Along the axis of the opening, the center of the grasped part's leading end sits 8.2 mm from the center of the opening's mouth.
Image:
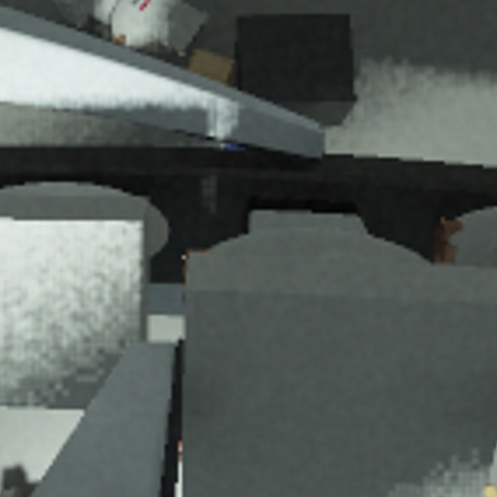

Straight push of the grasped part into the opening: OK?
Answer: Yes. It's lined up and straight, so guide it straight in.
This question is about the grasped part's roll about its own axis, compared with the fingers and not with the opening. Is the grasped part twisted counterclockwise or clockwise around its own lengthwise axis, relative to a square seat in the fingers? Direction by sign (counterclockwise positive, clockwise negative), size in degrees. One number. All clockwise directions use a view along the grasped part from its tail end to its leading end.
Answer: 0
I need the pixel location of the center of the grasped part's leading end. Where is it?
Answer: (304, 227)
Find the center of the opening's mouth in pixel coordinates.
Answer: (301, 217)
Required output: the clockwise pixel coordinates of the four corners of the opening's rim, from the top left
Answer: (246, 197), (358, 203), (354, 236), (244, 231)
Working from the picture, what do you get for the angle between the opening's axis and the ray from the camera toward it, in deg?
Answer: 20°
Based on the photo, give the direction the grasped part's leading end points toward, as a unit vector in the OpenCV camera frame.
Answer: [0.02, -0.49, 0.87]
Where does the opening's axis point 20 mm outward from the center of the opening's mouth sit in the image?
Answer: (308, 244)
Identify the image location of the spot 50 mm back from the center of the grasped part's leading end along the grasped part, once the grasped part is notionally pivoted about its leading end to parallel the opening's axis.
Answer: (326, 314)
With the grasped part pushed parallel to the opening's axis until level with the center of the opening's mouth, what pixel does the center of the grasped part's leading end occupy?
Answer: (301, 217)
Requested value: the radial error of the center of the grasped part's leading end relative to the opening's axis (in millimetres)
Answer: 0.0 mm
